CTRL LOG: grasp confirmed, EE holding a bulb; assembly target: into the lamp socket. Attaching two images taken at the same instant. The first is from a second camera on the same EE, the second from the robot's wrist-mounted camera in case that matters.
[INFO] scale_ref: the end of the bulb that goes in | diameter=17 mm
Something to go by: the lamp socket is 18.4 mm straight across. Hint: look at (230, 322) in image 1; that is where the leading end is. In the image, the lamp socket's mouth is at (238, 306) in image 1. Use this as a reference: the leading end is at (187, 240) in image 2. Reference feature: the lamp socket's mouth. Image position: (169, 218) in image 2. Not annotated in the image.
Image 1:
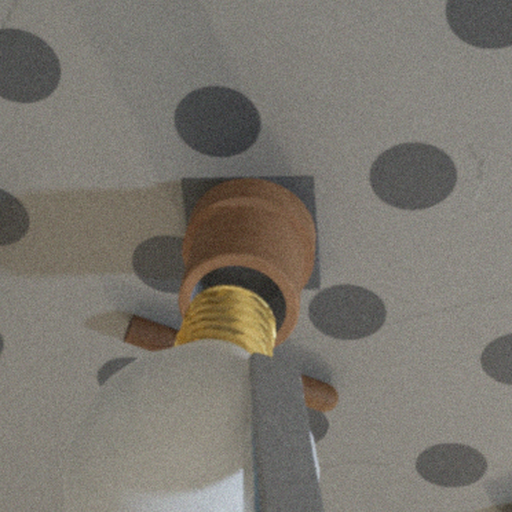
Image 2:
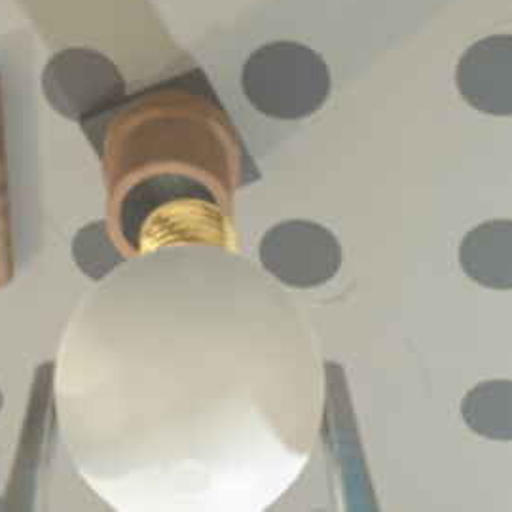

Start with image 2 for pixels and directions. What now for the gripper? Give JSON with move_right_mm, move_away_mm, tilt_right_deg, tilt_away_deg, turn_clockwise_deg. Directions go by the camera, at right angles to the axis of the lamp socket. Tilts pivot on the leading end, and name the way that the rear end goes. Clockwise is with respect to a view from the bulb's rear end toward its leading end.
{"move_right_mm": -3.3, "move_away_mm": 1.7, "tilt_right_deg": 0, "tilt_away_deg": 2, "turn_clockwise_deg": 0}
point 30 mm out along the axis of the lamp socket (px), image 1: (218, 413)
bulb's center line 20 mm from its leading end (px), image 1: (212, 393)
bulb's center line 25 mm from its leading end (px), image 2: (188, 324)
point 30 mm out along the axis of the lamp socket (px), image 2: (166, 318)
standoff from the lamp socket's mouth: 10.1 mm
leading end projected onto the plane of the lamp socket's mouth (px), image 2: (187, 209)
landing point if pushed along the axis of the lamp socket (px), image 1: (236, 290)
